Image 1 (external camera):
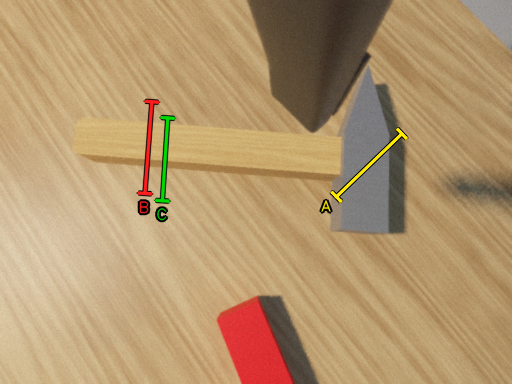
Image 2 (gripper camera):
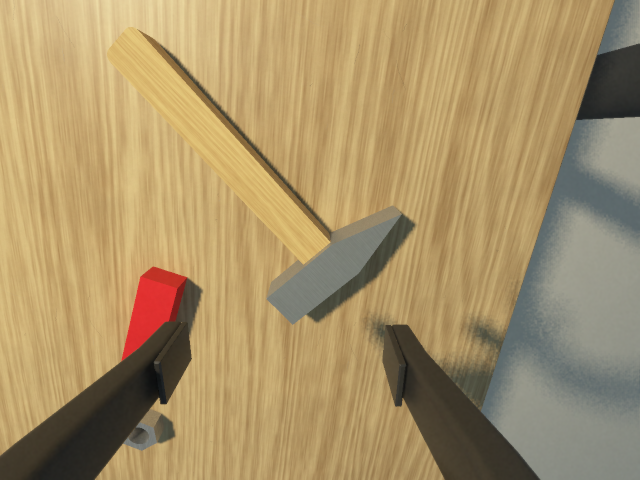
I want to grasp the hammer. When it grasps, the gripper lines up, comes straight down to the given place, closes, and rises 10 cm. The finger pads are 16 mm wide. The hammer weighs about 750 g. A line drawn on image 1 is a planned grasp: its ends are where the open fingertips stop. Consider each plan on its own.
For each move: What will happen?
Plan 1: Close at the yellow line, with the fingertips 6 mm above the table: A finger hits the hammer on the way in.
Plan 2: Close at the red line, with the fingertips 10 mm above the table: It swings in the fingers, since they grip too far from its center of mass.
